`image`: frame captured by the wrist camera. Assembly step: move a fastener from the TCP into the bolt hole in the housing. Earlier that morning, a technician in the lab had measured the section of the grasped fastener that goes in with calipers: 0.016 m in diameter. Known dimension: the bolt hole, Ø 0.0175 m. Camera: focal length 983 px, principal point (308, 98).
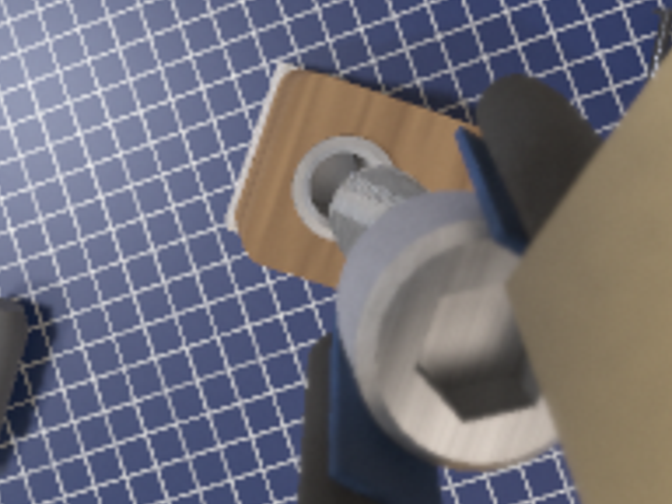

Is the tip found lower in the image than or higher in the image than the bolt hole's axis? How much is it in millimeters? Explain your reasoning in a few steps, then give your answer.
Tip at (379, 213), bolt hole at (345, 188)
Gap along the axis ≈ 87.2 mm
Pushed straight in, it lands at (305, 150)
Its miss has a component of 39.4 px toward the top of the picture
Scale that way ≈ 4.07 px/mm
Offset = 39.4 / 4.07 = 9.7 mm
Answer: Higher, 9.7 mm
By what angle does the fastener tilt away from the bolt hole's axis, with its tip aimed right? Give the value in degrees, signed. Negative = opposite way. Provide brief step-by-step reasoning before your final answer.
Tip at (379, 213)
50 mm back along its center line: (459, 314)
If it were straight, that would be at (477, 297)
The difference has a component of 17.9 px left
At about 9.25 px/mm, that's 17.9 / 9.25 = 1.9 mm
Its back end leans asin(1.9 / 50) = 2° that way, so its tip points right
Answer: +2
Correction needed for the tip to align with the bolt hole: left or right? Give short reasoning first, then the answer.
Tip at (379, 213), bolt hole at (345, 188)
Gap along the axis ≈ 87.2 mm
Pushed straight in, it lands at (305, 150)
Its miss has a component of 40.7 px left
Scale that way ≈ 4.05 px/mm
Offset = 40.7 / 4.05 = 10.0 mm
Answer: Right
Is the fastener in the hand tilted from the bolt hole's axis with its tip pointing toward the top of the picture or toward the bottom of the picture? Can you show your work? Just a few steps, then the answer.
Tip at (379, 213)
50 mm back along its center line: (459, 314)
If it were straight, that would be at (477, 297)
The difference has a component of 16.4 px toward the bottom of the picture
At about 9.4 px/mm, that's 16.4 / 9.4 = 1.7 mm
Its back end leans asin(1.7 / 50) = 2° that way, so its tip points toward the top of the picture
Answer: Up
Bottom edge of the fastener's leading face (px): (378, 259)
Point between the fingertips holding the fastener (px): (436, 247)
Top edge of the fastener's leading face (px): (379, 167)
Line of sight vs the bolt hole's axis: 13°
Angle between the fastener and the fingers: 12°
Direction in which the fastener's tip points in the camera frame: [-0.10, -0.10, 0.99]
